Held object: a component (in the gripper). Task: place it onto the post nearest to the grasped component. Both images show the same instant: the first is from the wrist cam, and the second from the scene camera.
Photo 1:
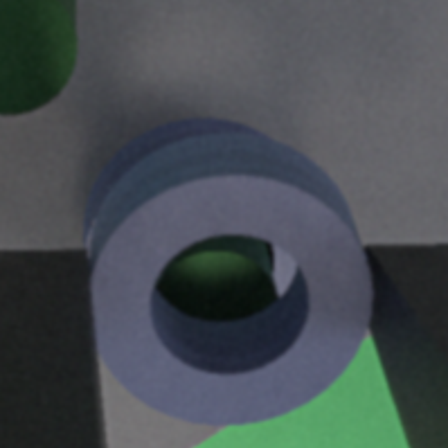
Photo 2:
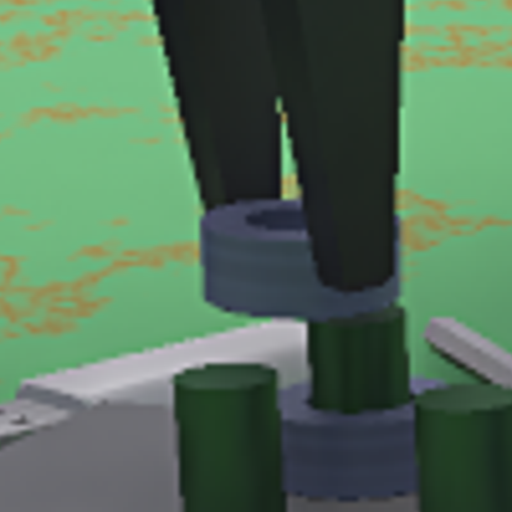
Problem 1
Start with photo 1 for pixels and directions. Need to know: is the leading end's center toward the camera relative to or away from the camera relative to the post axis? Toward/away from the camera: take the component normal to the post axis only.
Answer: Toward
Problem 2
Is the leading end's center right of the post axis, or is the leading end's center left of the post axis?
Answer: Right
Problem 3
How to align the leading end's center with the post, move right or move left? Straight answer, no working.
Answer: Left
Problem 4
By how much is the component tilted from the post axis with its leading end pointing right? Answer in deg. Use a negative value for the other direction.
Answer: 1.4
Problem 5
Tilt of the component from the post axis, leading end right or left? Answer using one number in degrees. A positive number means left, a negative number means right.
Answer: -1.4
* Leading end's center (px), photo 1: (222, 256)
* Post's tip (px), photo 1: (214, 311)
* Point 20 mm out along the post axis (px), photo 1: (237, 439)
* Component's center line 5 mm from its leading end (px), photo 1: (226, 286)
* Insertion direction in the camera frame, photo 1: [0.01, -0.44, 0.90]
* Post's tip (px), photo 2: (355, 312)
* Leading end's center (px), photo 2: (301, 297)
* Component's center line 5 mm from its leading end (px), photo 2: (301, 248)
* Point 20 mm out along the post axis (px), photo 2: (345, 118)
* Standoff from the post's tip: 2.4 mm
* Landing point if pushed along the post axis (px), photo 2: (302, 320)
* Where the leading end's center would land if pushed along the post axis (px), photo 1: (220, 243)
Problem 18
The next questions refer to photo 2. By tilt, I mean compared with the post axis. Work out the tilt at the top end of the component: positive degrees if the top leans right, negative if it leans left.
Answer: +2.8°
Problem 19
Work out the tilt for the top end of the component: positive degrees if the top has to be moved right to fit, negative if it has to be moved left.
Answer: -2.8°
